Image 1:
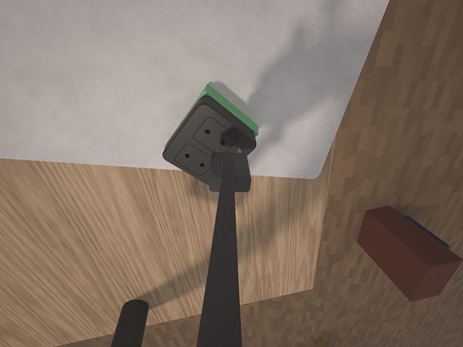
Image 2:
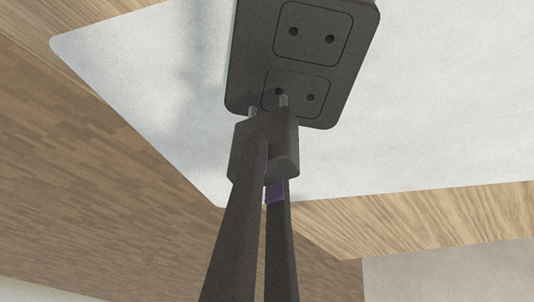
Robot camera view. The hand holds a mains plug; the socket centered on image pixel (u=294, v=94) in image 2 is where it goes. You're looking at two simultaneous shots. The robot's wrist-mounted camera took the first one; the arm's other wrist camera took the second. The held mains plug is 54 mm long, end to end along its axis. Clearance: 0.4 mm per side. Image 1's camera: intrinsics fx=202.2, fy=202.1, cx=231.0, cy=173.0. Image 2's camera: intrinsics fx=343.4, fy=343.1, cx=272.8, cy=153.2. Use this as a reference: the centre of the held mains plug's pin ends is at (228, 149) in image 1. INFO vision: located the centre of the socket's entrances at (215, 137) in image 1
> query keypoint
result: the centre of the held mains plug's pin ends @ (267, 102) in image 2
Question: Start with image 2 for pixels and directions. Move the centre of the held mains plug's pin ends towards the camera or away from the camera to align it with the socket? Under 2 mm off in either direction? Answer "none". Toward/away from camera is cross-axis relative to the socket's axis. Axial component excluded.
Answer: none
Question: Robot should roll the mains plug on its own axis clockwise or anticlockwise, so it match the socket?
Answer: clockwise
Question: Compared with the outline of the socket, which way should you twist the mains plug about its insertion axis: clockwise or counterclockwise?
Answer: Twist it clockwise.
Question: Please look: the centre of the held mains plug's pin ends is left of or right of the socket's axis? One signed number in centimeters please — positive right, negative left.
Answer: -1.50
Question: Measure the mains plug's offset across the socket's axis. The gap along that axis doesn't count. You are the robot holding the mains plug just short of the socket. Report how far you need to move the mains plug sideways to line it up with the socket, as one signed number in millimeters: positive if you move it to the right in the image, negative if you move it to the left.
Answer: +15.0 mm
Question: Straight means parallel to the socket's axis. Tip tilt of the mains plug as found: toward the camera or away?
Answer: As found, the tip is tilted 3° toward the camera.
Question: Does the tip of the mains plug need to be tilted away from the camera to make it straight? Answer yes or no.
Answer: yes
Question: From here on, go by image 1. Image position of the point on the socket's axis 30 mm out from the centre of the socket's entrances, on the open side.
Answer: (213, 154)
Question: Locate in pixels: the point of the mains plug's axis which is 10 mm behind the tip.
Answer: (228, 154)
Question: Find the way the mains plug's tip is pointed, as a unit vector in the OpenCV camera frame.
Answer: [-0.03, -0.60, 0.80]
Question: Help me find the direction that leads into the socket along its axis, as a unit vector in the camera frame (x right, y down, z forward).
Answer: [0.00, -0.63, 0.78]
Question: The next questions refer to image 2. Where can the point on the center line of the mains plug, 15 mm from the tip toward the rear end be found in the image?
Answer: (266, 119)
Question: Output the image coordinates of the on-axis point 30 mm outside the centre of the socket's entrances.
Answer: (295, 127)
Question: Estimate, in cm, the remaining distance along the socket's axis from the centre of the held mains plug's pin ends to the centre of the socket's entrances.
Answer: 0.91 cm
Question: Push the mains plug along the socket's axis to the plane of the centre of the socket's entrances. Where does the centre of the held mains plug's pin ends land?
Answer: (268, 93)
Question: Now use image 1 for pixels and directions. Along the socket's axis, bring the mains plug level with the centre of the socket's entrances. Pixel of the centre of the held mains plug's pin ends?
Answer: (228, 144)
